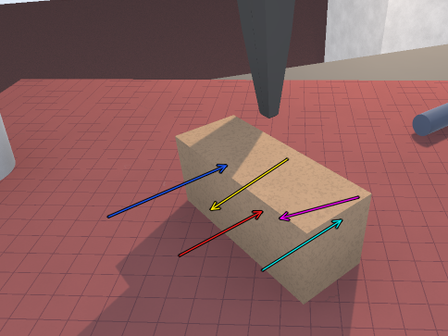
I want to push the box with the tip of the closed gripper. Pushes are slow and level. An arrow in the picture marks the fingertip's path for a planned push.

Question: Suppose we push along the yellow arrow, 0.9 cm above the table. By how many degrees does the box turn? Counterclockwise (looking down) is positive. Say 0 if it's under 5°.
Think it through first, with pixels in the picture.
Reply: The push goes from (287, 159) to (211, 209).
In the picture, it goes mostly left.
The center of mass is at (264, 197). Projected to the push's height, it's at (264, 216).
The push's line passes above the center of mass.
Pushing left, above the center of mass, turns it counterclockwise.
Answer: 40
